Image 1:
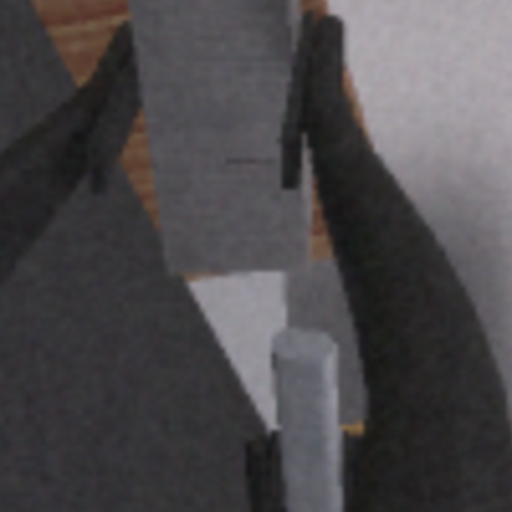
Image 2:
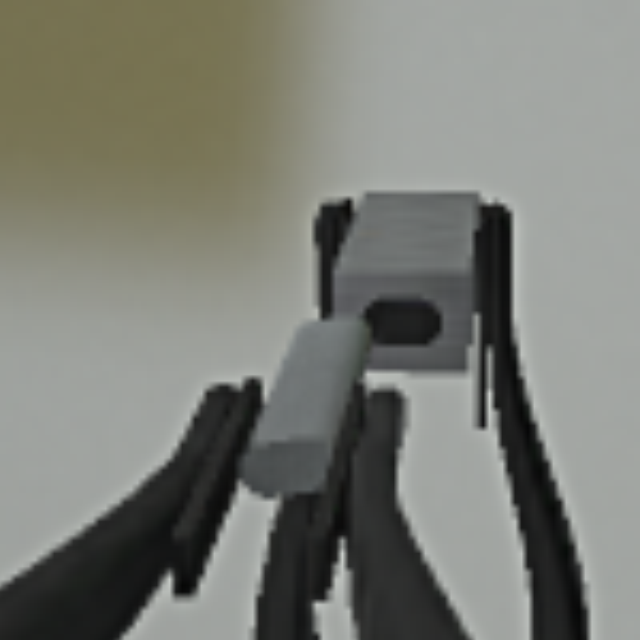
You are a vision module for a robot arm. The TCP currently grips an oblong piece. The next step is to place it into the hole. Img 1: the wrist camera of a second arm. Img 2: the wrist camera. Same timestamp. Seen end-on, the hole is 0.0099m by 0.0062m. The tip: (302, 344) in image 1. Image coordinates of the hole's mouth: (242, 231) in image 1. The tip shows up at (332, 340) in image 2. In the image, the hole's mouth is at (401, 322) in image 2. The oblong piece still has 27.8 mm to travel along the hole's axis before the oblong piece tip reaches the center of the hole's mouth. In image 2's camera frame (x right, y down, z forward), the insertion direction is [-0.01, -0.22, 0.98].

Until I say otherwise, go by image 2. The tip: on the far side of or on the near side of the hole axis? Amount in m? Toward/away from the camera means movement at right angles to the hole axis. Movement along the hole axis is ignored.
Near side, 0.005 m
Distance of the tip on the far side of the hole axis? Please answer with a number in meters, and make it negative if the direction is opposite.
-0.005
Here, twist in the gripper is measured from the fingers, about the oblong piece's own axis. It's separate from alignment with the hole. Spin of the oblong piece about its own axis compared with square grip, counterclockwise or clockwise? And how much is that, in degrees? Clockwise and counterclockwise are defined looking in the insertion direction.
Counterclockwise, 10.3°
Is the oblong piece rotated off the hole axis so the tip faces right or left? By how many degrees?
Left, 0.1°
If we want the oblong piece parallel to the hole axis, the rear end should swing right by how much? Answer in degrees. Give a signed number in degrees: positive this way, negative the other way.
-0.1
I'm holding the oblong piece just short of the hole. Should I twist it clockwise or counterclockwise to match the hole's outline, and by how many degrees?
Clockwise, 10.3 degrees.
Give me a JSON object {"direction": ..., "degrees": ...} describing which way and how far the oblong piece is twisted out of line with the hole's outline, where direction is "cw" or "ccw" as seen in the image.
{"direction": "ccw", "degrees": 10.3}
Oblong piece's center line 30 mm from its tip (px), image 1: (313, 486)
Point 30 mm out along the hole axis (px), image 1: (259, 397)
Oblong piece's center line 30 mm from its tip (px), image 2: (296, 445)
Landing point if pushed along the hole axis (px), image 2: (356, 269)
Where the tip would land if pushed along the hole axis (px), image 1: (290, 191)
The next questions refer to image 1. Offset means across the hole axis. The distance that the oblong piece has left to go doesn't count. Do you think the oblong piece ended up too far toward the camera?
No
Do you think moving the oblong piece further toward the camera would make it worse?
No
